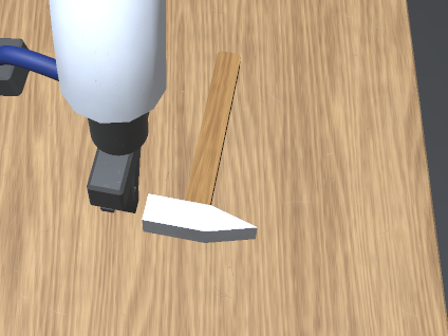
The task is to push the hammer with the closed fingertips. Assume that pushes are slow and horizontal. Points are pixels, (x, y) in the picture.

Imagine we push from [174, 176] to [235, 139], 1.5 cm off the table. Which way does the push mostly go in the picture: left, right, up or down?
right

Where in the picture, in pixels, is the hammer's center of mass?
[192, 211]

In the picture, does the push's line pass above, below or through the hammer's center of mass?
Above it

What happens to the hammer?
It slides, and turns clockwise by about 25° (seen from above).
